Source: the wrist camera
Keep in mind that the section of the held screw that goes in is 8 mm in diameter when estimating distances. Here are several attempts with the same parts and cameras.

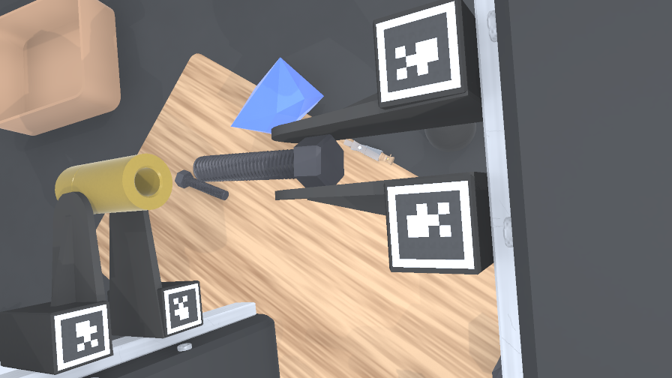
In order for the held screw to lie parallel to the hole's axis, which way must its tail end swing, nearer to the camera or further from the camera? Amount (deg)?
further, 1 degree
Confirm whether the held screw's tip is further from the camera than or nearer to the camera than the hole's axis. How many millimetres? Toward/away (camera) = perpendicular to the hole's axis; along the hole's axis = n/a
further, 3 mm
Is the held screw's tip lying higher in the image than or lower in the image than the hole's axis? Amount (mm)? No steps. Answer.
higher, 2 mm
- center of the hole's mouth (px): (148, 181)
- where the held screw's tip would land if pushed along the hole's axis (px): (155, 175)
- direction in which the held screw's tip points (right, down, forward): [-0.86, 0.01, 0.52]

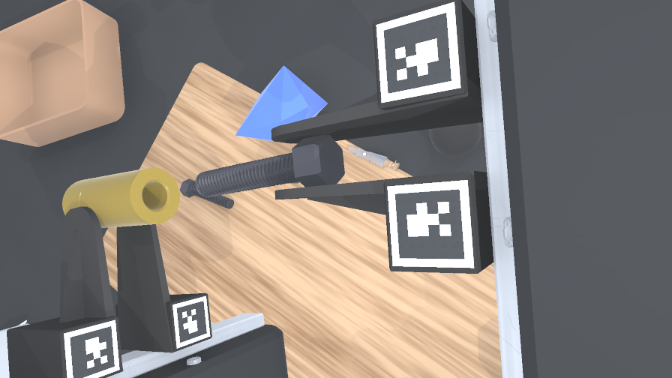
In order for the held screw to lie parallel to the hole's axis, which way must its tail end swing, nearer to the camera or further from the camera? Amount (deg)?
further, 1 degree
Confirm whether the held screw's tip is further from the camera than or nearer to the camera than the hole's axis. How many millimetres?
further, 3 mm
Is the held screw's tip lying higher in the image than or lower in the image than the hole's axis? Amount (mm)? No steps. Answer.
higher, 1 mm
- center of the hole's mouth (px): (156, 195)
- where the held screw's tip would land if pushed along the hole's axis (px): (162, 190)
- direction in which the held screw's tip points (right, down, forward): [-0.84, 0.13, 0.53]

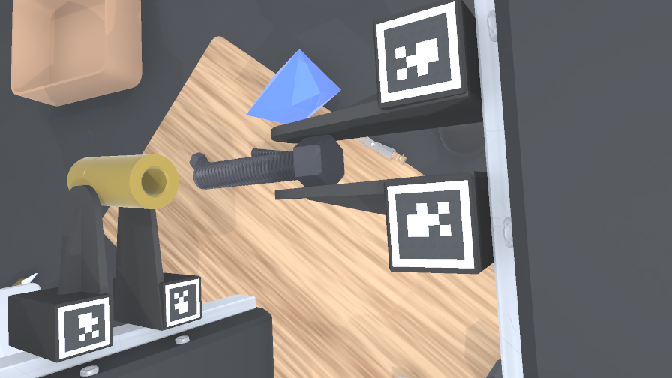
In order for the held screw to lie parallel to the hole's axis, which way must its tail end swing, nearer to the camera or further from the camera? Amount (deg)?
nearer, 2 degrees
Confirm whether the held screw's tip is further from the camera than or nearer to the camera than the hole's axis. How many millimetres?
0 mm
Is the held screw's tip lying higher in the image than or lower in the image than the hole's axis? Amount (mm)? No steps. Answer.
higher, 2 mm
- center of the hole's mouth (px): (155, 181)
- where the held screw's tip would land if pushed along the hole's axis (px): (155, 176)
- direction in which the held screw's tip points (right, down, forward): [-0.85, 0.07, 0.52]

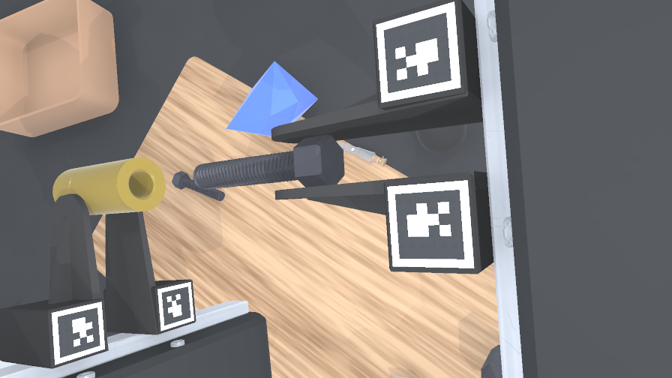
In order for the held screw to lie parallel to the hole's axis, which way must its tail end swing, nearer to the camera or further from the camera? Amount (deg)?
0 degrees
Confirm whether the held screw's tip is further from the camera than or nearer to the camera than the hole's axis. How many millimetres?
0 mm
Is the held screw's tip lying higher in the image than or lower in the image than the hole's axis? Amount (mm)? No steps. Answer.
0 mm
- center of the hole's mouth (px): (142, 184)
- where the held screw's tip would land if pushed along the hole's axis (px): (142, 184)
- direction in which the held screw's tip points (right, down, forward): [-0.85, 0.07, 0.52]

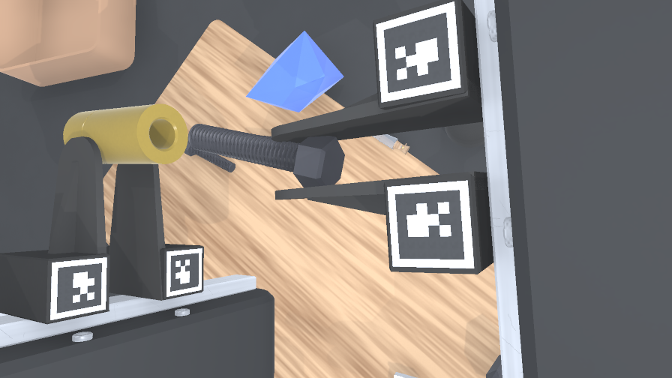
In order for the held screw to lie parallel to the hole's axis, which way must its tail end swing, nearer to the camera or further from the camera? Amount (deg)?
nearer, 3 degrees
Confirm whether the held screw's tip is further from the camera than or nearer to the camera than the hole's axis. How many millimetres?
further, 3 mm
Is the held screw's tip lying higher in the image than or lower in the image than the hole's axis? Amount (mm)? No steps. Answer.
lower, 1 mm
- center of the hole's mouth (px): (163, 134)
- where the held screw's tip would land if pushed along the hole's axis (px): (171, 137)
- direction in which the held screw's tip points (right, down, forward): [-0.87, -0.21, 0.44]

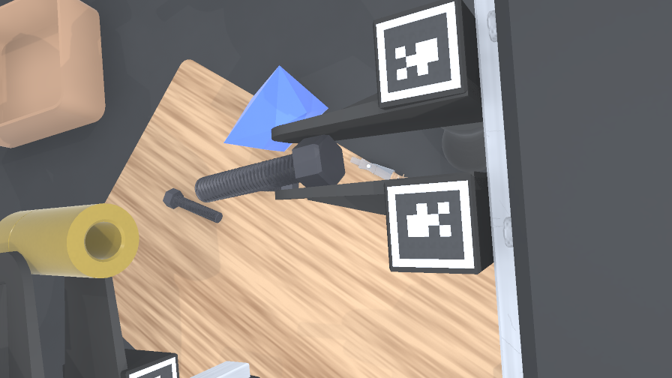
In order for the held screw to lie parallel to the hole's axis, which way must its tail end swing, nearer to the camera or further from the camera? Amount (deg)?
0 degrees
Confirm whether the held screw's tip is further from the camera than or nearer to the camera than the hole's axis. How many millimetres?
further, 30 mm
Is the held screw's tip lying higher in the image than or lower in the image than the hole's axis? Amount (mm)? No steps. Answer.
higher, 12 mm
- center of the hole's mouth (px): (105, 240)
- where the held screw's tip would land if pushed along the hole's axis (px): (198, 190)
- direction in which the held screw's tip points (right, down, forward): [-0.84, 0.16, 0.52]

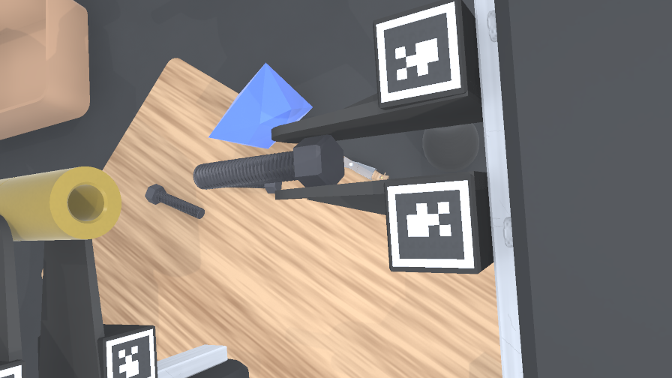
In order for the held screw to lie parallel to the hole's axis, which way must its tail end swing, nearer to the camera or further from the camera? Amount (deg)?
further, 2 degrees
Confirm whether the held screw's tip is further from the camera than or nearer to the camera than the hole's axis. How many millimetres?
further, 31 mm
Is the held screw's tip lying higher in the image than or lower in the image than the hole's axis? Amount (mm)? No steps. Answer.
higher, 4 mm
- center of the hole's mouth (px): (88, 202)
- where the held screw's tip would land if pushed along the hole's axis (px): (182, 179)
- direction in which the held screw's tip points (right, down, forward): [-0.85, 0.07, 0.52]

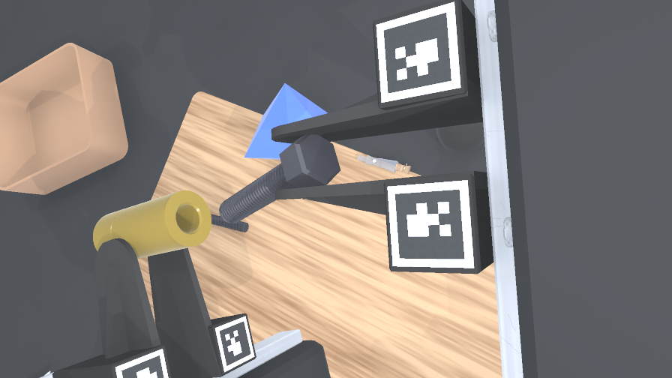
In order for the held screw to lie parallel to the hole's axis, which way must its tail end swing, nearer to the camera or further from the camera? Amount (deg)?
further, 14 degrees
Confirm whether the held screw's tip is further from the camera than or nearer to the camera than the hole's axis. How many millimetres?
further, 5 mm
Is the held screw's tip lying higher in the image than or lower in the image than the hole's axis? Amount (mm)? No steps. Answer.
lower, 1 mm
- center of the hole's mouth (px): (189, 218)
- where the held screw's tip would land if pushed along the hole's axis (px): (202, 219)
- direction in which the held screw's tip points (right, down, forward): [-0.64, 0.33, 0.70]
